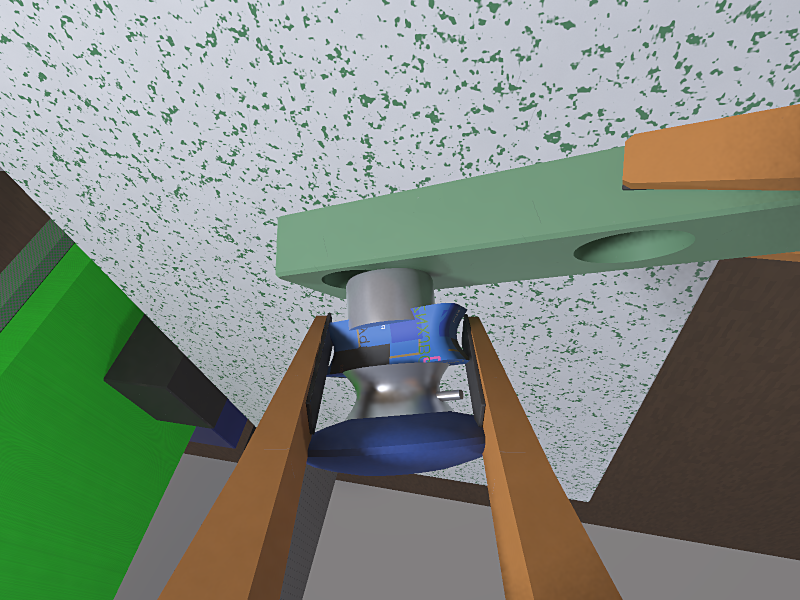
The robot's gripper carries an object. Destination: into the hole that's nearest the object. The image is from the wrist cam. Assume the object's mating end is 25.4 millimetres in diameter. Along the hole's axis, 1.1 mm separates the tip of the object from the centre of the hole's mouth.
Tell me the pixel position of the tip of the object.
(389, 280)
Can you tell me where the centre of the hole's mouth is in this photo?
(364, 280)
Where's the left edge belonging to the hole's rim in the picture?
(321, 280)
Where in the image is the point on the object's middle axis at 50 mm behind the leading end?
(403, 459)
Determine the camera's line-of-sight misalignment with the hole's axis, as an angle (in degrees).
76.5°
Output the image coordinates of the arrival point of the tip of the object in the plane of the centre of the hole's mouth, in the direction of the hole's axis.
(389, 276)
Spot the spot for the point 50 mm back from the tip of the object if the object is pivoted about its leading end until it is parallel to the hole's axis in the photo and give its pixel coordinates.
(390, 459)
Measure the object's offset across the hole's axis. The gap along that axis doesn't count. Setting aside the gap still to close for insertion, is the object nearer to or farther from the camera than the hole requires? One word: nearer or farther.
nearer
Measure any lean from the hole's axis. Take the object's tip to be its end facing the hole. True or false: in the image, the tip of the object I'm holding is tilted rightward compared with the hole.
False
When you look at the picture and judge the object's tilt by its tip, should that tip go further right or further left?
The tip should go further right.
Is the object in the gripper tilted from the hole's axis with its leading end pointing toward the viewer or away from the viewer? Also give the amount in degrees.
Away, 2.5°
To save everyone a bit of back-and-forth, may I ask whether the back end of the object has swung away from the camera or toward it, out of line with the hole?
Toward
